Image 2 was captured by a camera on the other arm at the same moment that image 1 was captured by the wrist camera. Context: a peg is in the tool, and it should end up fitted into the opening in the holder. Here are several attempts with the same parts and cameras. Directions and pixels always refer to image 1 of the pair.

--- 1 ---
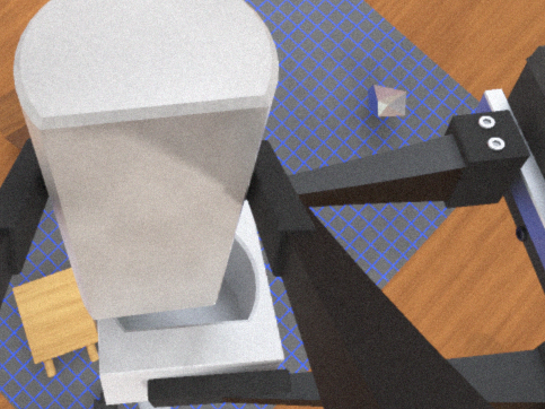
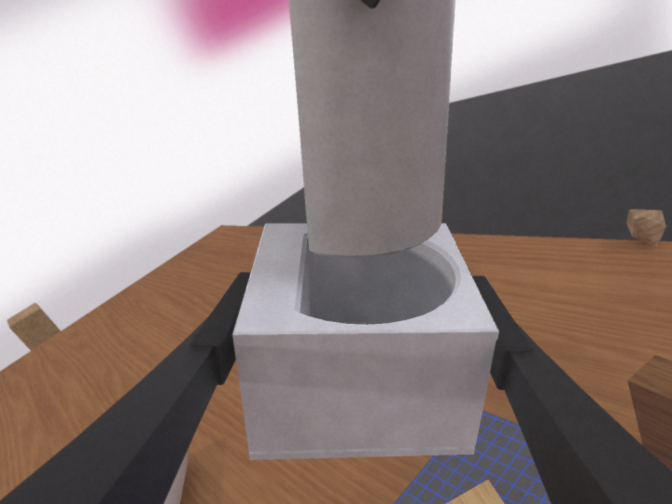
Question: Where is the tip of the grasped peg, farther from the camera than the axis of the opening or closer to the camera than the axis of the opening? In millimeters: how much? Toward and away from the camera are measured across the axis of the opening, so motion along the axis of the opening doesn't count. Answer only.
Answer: 2.2 mm closer
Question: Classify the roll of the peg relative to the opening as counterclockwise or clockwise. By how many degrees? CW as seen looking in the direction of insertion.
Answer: 2° counterclockwise
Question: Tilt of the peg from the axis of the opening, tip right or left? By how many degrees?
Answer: 1° right
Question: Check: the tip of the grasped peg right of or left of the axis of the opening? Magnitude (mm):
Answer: 9.2 mm left
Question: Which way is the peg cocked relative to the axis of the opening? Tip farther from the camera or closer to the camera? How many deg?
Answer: 3° farther
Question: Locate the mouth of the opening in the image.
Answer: (181, 279)
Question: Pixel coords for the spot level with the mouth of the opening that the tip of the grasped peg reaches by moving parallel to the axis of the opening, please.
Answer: (149, 283)

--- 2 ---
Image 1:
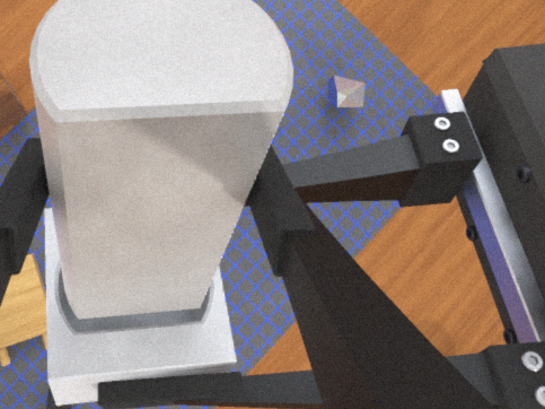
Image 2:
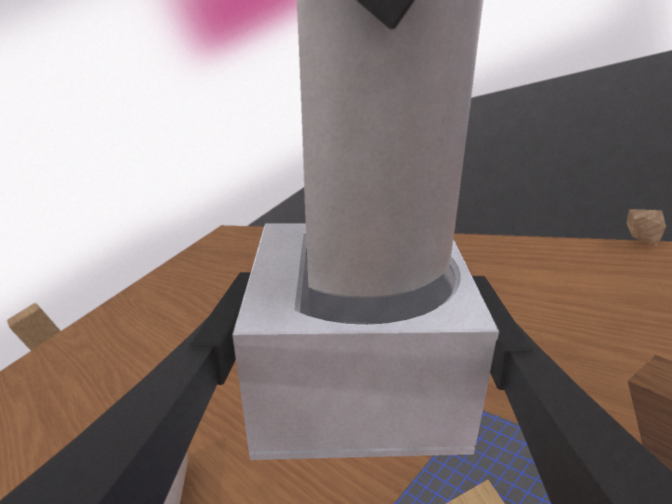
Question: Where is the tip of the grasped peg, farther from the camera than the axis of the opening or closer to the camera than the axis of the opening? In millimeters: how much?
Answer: 0.1 mm farther
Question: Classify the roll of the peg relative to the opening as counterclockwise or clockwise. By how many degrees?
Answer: 0°
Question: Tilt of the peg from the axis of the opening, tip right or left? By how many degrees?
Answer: 0°
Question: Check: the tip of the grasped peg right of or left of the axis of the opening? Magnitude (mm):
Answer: 0.0 mm
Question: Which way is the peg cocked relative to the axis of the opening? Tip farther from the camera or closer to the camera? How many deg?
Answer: 0°
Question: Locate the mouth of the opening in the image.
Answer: (134, 279)
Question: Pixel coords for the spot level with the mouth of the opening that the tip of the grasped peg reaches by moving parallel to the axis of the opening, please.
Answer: (135, 279)
